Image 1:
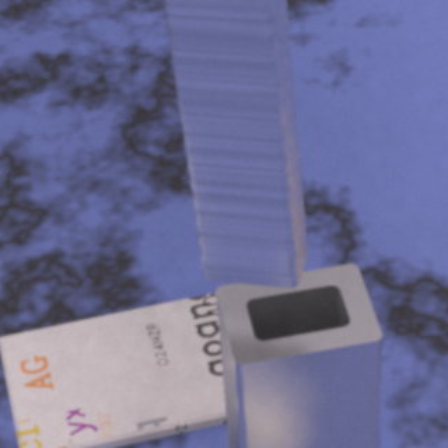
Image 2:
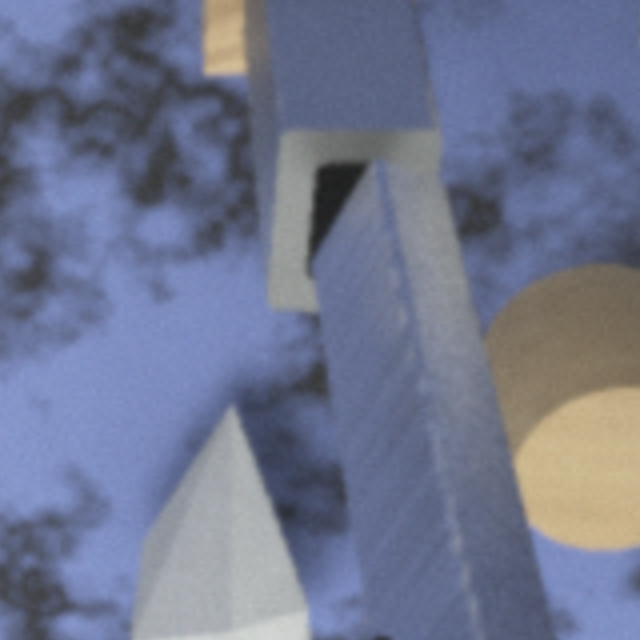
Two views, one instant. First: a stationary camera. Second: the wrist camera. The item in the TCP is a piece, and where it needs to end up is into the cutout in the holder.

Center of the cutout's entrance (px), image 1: (297, 312)
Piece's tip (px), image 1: (256, 263)
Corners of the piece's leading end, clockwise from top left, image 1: (215, 239), (309, 247), (298, 288), (202, 279)
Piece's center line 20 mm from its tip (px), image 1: (242, 143)
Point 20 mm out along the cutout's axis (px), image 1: (294, 199)
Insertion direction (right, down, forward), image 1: [0.04, 0.72, 0.70]
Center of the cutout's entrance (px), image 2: (352, 223)
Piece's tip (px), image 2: (378, 228)
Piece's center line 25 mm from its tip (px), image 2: (408, 381)
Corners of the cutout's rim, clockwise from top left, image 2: (315, 162), (402, 162), (388, 281), (304, 281)
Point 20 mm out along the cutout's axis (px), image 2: (370, 345)
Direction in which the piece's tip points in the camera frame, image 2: [0.08, -0.62, 0.78]
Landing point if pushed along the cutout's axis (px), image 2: (369, 175)
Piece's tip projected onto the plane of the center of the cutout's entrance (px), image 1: (258, 313)

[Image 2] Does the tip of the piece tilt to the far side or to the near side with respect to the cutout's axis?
Far side

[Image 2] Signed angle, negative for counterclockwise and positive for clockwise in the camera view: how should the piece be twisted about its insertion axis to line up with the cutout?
-24°

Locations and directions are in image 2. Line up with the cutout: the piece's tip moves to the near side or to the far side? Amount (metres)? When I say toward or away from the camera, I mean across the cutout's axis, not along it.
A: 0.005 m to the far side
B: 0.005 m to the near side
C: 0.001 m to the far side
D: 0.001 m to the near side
A

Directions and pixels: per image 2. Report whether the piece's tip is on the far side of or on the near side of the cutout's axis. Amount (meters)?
0.005 m to the near side
